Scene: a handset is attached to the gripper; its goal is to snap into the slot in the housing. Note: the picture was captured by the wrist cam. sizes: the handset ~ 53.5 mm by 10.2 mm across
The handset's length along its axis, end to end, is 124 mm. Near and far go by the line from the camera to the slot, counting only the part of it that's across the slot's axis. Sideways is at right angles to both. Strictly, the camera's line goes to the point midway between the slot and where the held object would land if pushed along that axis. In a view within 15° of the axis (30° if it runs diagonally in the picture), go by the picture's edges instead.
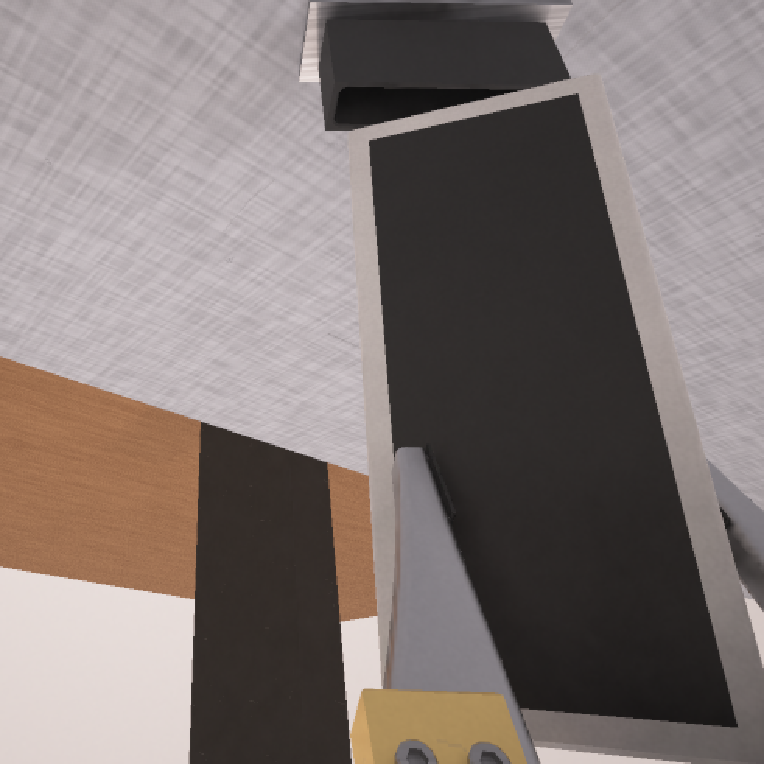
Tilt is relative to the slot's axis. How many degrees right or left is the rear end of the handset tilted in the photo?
5° left.

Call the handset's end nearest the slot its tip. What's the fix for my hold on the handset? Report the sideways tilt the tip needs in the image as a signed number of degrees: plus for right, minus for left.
-5°

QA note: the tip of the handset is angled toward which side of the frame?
Right

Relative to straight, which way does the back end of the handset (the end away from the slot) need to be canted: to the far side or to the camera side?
Camera side

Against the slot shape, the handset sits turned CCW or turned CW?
CCW

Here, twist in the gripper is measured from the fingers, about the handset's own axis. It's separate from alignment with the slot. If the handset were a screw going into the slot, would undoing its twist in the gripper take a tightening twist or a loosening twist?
It would take a tightening twist of 23 degrees.

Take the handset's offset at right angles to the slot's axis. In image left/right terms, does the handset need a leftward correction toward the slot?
Yes

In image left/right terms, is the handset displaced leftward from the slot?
No

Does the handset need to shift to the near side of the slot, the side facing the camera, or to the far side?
far
